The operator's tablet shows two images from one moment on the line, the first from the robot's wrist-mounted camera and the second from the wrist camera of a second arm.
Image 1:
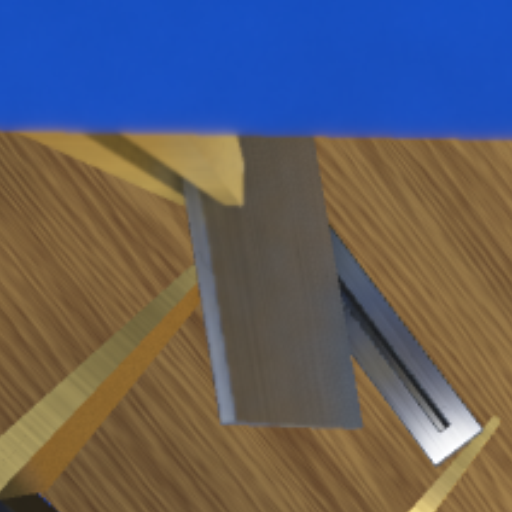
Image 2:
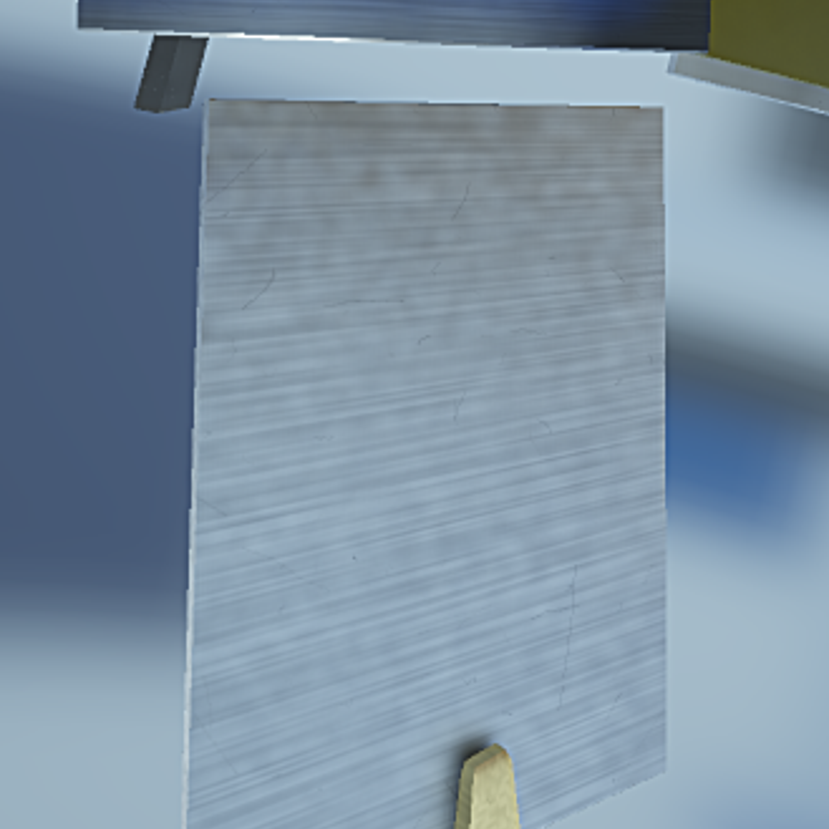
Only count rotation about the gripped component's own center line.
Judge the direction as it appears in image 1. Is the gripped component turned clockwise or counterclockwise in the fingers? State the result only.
counterclockwise
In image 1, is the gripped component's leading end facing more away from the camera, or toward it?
away
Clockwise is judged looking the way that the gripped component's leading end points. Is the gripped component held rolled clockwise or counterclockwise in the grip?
counterclockwise
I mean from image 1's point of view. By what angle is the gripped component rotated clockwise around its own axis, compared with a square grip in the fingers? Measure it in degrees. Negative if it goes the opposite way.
-11
